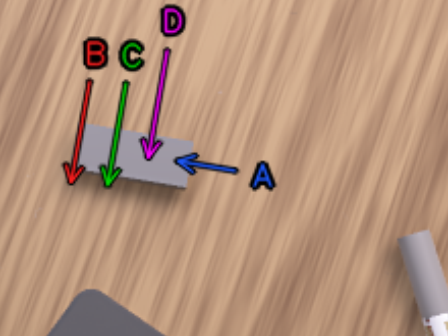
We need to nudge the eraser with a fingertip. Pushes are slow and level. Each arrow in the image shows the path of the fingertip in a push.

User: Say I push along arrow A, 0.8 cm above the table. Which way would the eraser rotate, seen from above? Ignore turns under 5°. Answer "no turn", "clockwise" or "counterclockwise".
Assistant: no turn
